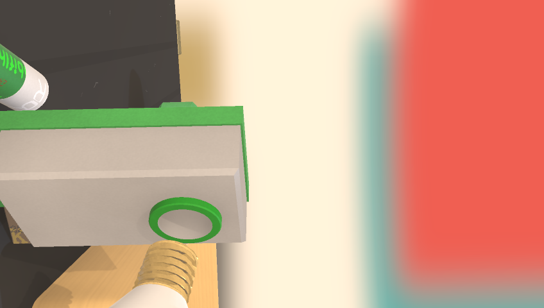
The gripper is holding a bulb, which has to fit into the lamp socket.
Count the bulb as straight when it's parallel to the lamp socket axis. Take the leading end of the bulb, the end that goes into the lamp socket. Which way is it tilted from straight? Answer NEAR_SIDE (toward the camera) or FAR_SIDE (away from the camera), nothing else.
FAR_SIDE

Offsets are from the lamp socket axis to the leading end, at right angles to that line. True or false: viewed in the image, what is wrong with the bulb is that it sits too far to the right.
False

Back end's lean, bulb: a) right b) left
b

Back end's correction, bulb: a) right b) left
a

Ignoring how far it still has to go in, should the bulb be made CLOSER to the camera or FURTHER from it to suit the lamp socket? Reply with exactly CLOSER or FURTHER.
CLOSER

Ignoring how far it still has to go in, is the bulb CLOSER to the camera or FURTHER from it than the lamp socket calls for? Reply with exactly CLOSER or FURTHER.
FURTHER
